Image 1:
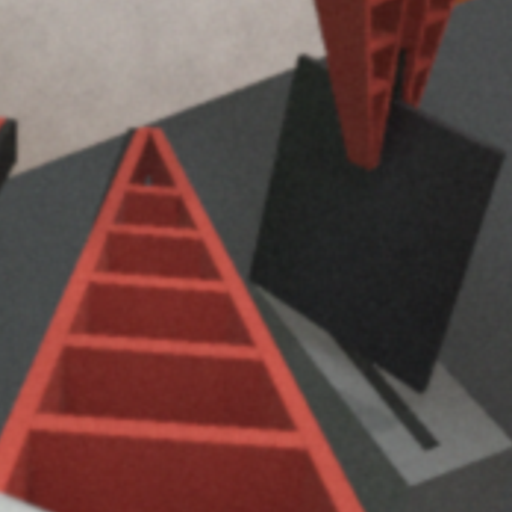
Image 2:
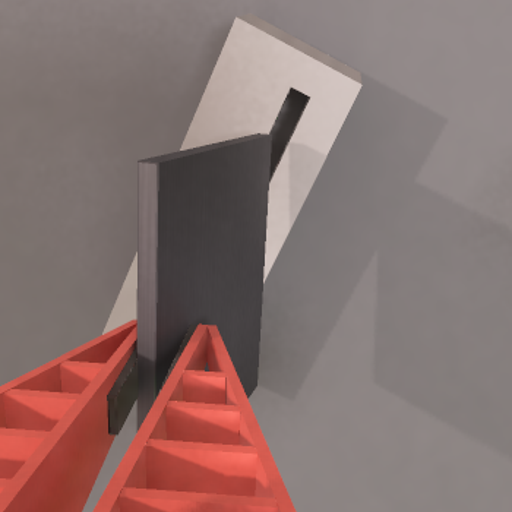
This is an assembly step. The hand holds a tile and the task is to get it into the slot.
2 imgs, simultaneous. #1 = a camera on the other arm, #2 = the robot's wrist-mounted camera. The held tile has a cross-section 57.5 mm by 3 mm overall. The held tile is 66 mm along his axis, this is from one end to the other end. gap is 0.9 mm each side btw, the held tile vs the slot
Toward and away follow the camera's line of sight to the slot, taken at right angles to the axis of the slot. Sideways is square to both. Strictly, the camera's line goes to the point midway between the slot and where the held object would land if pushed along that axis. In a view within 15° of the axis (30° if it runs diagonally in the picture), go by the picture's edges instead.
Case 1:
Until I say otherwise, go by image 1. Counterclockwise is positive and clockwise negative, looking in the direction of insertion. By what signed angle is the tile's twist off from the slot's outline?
+23°
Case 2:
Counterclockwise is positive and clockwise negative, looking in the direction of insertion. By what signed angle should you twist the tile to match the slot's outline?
-23°
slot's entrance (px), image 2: (244, 211)
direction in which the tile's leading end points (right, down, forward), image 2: [0.16, -0.31, 0.94]
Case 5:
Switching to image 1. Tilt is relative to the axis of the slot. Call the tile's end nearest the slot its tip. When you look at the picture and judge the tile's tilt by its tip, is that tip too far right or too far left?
The tip is too far left.
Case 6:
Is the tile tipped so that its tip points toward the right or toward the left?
Its tip points toward the left.
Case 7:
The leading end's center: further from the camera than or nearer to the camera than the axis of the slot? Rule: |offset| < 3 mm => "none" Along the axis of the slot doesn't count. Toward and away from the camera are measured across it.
none
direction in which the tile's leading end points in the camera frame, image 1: [-0.19, 0.88, 0.44]
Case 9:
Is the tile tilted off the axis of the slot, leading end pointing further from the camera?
no
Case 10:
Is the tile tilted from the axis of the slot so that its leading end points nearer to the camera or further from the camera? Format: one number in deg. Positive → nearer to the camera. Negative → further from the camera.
+5
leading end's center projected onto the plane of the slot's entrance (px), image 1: (330, 363)
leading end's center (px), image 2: (258, 265)
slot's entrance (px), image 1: (369, 371)
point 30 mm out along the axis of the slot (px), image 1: (378, 277)
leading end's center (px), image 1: (332, 332)
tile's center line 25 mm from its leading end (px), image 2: (226, 292)
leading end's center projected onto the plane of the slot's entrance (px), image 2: (262, 252)
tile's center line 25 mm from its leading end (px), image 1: (354, 251)
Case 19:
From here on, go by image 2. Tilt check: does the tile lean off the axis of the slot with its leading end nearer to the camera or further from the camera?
further
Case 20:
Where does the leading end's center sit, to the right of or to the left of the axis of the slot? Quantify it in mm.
7.2 mm right
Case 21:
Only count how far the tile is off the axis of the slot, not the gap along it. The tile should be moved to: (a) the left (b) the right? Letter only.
a
